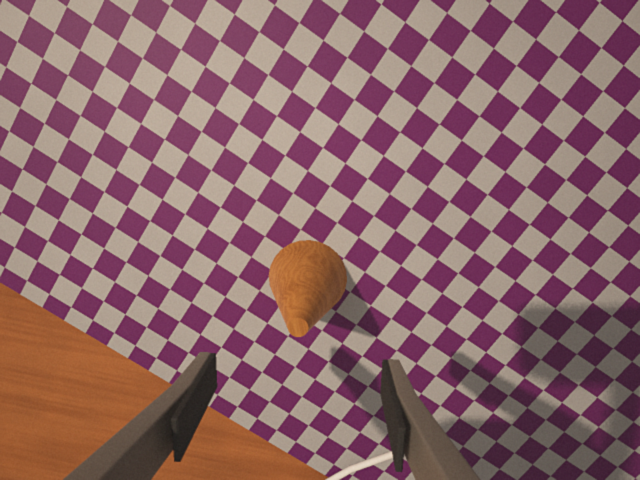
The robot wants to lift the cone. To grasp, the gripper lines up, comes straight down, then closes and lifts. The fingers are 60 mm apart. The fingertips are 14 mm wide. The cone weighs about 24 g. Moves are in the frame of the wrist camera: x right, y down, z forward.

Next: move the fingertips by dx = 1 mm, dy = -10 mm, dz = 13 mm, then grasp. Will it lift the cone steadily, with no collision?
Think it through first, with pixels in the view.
Open fingertips: (227, 334) and (378, 339)
Their height above the table: 68 mm
Way in: clear.
Between the pads: nothing. They close 5 mm short of it.
Answer: No
